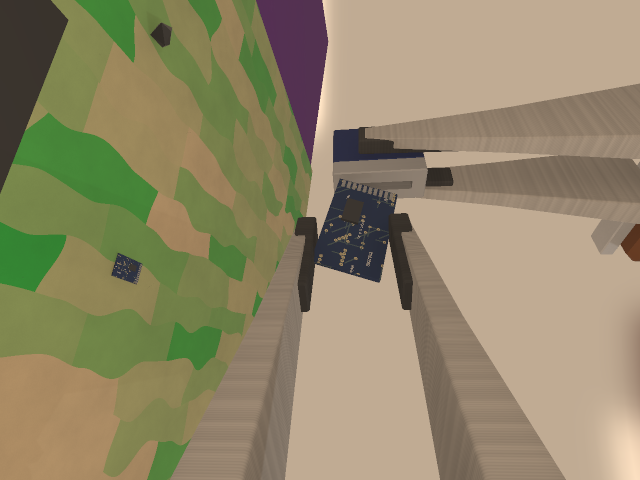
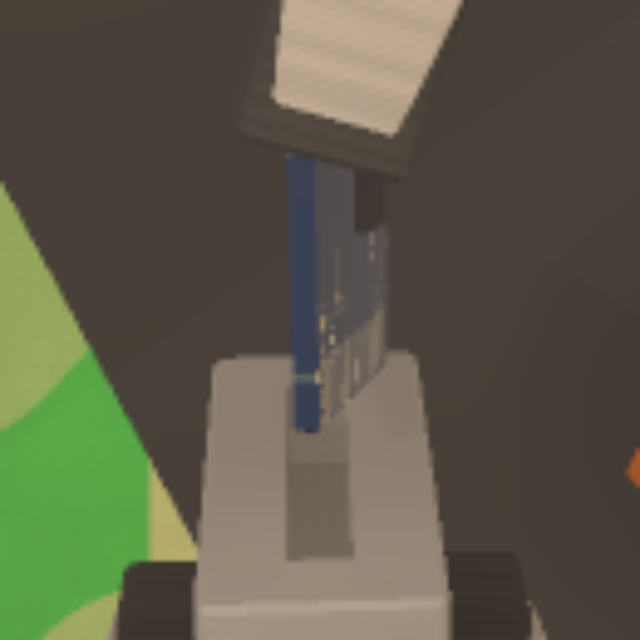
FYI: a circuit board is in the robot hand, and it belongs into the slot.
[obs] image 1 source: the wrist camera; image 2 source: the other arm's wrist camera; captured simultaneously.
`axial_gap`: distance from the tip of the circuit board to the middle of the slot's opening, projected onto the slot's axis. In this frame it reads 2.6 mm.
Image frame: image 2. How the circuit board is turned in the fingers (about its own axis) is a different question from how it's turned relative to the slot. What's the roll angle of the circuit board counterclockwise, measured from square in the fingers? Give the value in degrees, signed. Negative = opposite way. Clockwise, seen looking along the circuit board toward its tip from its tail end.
-12

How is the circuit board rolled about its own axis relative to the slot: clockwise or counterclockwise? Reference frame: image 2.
Clockwise

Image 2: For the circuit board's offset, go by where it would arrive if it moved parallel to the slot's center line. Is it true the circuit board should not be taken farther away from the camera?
Yes

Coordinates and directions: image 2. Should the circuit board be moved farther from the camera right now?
No

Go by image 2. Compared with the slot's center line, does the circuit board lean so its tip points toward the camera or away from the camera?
Toward

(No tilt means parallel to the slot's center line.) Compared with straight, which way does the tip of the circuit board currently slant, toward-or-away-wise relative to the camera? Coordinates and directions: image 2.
Toward the camera

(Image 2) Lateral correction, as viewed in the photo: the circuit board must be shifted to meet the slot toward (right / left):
Left
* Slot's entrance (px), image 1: (379, 186)
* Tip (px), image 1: (368, 187)
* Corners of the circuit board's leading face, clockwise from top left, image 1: (339, 178), (397, 194), (396, 197), (339, 181)
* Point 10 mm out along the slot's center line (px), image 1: (381, 204)
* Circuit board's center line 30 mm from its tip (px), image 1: (351, 248)
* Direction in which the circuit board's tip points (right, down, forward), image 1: [0.26, -0.74, 0.63]
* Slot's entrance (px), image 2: (317, 463)
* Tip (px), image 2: (344, 395)
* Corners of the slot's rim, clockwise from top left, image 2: (286, 383), (343, 381), (354, 558), (286, 560)
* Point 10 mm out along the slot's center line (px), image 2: (313, 311)
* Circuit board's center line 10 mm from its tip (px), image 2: (341, 233)
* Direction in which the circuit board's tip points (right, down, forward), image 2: [0.04, 0.94, 0.34]
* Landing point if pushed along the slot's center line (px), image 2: (345, 432)
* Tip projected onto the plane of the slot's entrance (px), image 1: (367, 183)
